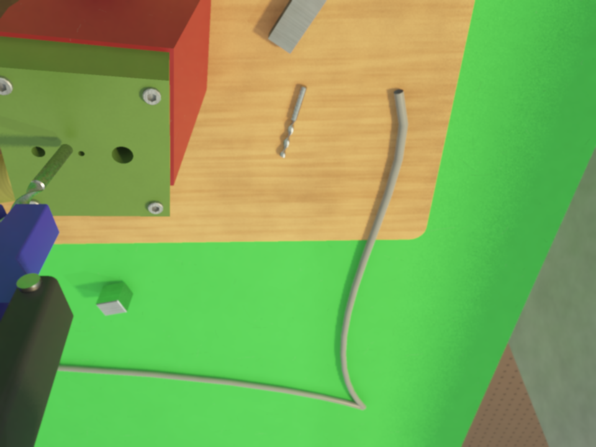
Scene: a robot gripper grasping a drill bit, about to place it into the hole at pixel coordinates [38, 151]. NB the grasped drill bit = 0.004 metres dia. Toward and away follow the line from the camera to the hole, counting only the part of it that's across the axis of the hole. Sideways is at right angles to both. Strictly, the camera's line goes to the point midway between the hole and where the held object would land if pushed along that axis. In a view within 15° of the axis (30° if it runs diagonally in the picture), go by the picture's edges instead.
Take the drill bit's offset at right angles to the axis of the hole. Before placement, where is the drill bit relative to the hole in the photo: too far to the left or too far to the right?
It's too far to the right.
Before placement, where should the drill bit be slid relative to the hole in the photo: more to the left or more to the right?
It should be slid more to the left.
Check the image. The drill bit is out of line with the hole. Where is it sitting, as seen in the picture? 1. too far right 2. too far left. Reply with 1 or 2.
1
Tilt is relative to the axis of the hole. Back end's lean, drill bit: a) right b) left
b
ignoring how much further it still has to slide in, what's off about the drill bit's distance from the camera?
it's too close
